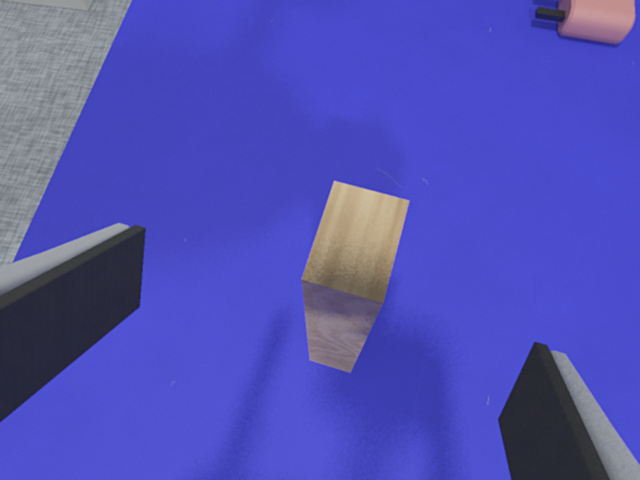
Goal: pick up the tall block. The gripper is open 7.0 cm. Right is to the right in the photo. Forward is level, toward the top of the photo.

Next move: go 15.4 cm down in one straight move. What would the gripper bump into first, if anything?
The table
